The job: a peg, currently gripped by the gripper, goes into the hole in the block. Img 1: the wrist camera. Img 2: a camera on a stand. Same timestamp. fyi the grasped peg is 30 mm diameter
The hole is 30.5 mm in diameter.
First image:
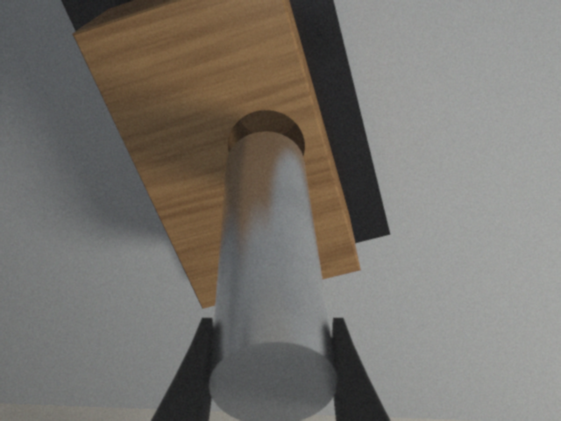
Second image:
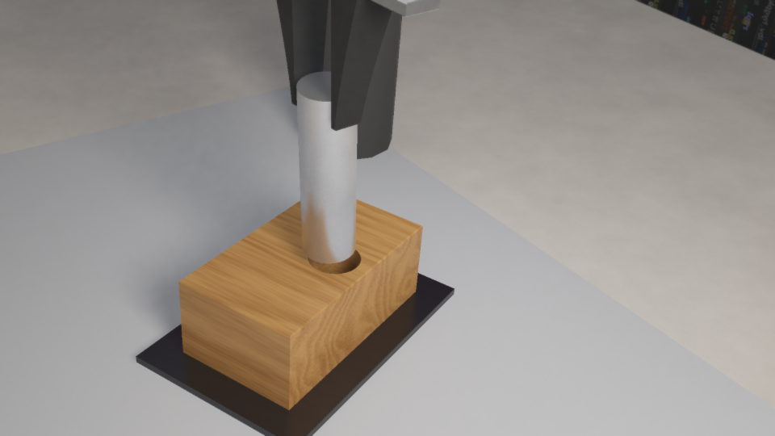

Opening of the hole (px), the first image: [266, 147]
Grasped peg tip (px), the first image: [265, 167]
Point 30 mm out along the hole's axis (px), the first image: [264, 180]
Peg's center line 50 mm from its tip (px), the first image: [268, 248]
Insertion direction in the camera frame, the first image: [0.00, -0.49, 0.87]
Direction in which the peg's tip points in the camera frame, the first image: [-0.04, -0.57, 0.82]
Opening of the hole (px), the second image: [334, 258]
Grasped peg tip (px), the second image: [329, 246]
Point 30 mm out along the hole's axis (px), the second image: [336, 213]
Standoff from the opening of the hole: 9.7 mm
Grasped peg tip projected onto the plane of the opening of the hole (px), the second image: [328, 260]
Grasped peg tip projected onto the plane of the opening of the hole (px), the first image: [265, 156]

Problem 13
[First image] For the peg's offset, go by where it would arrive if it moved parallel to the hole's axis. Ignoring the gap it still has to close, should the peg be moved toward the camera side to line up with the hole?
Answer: Yes

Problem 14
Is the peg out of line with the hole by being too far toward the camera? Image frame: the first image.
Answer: No

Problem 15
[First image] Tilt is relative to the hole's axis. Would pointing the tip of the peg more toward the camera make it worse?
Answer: Yes

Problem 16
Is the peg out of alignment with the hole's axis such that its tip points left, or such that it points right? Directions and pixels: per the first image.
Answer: Left

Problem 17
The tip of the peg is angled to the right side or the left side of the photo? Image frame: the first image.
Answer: It is angled to the left side.

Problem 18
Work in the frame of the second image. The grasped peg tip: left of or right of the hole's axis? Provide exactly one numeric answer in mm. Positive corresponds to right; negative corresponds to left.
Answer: -3.3

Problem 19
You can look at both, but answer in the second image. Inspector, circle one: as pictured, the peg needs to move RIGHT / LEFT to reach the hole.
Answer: Right
